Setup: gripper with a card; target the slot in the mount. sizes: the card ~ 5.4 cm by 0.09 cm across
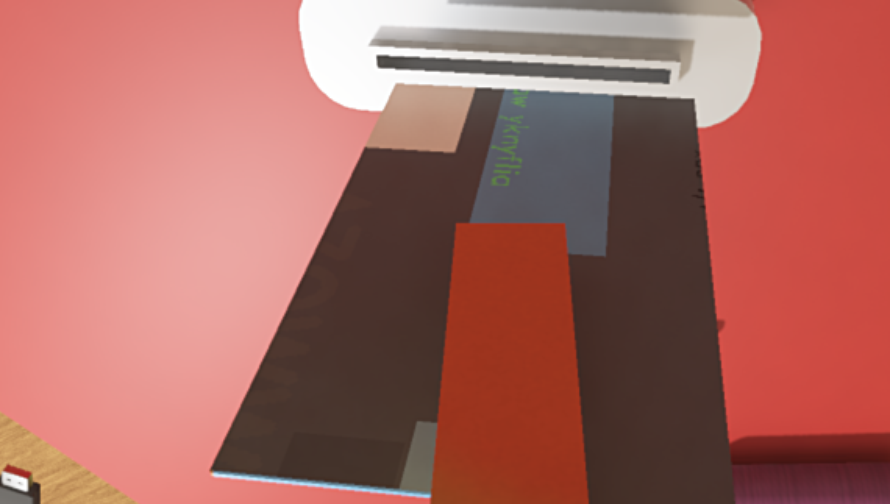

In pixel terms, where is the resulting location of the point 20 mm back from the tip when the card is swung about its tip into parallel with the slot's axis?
[531, 149]
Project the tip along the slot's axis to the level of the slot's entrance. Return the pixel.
[546, 70]
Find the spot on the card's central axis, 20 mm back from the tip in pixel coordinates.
[531, 151]
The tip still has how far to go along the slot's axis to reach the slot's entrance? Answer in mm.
9 mm
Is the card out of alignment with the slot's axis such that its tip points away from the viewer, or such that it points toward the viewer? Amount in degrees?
1° toward
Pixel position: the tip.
[542, 92]
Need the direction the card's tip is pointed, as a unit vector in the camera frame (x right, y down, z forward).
[0.12, -0.68, 0.73]
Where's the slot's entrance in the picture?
[520, 69]
